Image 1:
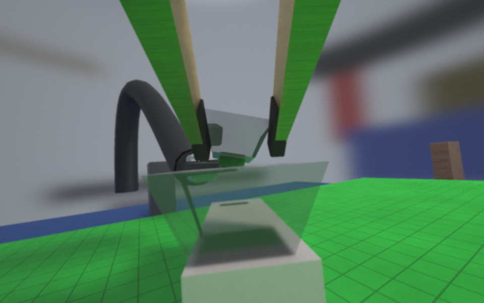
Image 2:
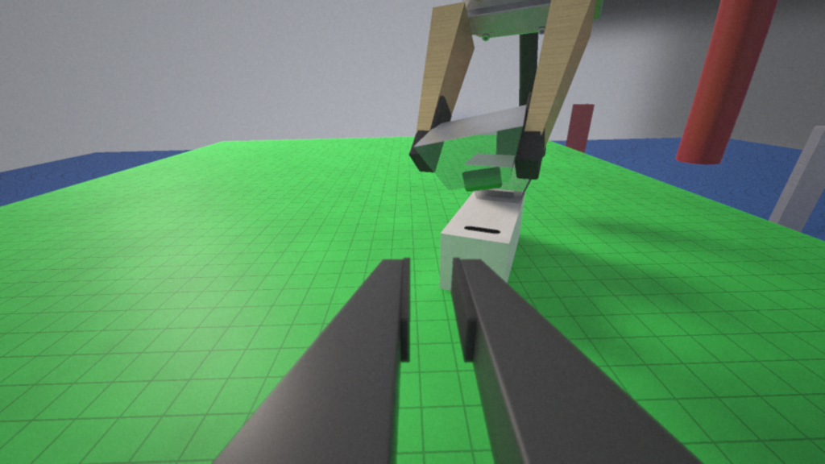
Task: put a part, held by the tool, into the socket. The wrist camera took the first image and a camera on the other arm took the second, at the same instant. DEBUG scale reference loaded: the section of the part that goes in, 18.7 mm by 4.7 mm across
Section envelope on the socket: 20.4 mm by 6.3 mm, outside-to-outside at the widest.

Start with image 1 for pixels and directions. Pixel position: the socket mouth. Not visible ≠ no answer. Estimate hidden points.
(234, 203)
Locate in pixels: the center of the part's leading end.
(231, 166)
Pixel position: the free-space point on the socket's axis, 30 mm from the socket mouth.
(231, 159)
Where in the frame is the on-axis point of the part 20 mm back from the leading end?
(234, 140)
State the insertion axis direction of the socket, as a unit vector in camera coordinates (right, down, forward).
[0.08, 0.99, -0.07]
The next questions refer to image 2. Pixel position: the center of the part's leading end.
(483, 188)
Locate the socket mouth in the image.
(482, 229)
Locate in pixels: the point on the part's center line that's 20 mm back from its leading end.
(476, 150)
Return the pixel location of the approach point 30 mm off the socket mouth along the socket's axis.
(486, 176)
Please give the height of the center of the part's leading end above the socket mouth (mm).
25.2
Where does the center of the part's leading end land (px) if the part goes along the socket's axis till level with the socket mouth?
(480, 233)
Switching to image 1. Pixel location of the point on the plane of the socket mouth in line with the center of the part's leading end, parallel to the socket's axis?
(233, 202)
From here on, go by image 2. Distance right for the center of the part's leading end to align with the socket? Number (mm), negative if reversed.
0.8
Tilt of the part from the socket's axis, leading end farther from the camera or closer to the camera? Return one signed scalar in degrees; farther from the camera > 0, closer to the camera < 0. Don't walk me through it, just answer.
7
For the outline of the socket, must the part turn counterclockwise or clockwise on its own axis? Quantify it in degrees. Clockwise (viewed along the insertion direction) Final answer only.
3 deg clockwise
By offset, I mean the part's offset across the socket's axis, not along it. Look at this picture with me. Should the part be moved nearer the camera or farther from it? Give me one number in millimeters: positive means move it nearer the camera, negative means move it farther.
-5.0 mm
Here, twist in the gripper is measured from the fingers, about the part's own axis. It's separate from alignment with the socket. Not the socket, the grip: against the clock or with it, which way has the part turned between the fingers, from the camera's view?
against
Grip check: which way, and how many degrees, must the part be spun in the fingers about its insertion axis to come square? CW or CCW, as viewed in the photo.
CW 8°
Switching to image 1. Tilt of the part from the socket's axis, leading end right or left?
Left
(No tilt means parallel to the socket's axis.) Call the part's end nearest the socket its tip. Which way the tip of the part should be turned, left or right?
It should be turned to the right.
